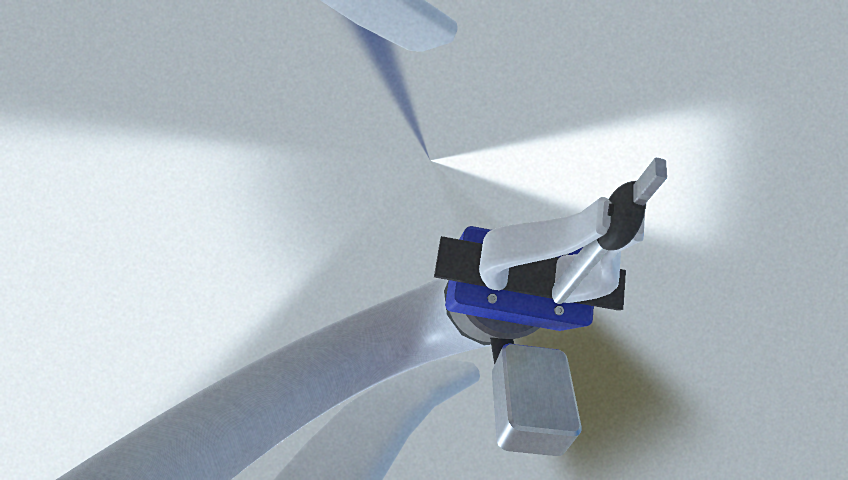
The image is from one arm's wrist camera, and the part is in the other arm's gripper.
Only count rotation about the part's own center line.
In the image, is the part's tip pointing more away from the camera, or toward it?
toward

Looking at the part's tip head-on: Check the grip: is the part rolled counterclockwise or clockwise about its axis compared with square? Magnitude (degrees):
clockwise, 4.8°
